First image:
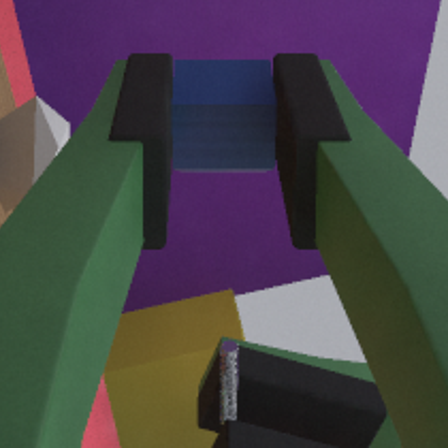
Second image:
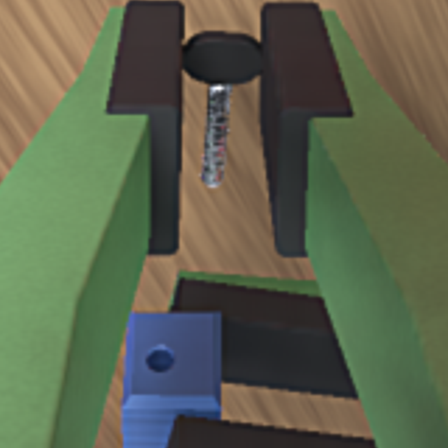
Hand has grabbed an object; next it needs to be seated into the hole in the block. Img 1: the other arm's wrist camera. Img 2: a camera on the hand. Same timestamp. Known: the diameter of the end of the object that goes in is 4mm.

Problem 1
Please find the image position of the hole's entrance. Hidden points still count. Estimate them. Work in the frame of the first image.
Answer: (228, 143)
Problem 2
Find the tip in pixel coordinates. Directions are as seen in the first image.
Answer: (229, 346)
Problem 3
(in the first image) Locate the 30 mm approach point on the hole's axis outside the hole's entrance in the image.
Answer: (226, 253)
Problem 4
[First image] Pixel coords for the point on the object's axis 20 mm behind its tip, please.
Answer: (228, 414)
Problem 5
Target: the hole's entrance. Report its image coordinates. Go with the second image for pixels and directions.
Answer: (160, 358)
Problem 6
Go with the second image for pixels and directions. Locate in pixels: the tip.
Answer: (212, 177)
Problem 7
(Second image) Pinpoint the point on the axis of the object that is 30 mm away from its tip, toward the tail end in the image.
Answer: (224, 40)
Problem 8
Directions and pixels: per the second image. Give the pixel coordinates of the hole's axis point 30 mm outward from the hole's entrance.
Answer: (160, 250)
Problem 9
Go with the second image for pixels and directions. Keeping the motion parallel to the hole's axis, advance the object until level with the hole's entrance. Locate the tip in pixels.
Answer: (206, 362)
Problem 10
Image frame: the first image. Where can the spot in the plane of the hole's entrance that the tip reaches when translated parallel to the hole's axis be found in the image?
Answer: (232, 167)
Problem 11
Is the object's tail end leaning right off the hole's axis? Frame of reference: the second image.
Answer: Yes
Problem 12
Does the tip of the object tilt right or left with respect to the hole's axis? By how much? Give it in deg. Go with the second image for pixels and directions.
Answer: Left, 3 deg
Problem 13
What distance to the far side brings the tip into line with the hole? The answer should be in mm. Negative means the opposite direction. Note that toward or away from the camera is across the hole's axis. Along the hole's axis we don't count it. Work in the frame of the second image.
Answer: 0.7
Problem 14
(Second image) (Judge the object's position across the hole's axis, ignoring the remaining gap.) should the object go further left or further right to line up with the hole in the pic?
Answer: further left
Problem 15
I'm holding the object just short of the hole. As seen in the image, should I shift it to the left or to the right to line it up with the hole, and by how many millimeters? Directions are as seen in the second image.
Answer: To the left, 8.9 mm
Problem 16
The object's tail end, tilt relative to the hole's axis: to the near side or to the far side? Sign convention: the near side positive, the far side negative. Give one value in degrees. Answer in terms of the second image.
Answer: 0
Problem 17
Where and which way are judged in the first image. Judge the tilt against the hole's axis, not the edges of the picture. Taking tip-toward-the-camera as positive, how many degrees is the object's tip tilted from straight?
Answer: -3 degrees
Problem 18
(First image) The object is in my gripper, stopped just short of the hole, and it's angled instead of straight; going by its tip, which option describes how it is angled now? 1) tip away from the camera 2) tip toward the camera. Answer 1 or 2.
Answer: 1
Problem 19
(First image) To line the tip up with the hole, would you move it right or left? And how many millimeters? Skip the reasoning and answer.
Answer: Left, 1.0 mm
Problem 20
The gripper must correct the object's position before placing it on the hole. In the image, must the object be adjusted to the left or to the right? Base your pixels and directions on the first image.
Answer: To the left
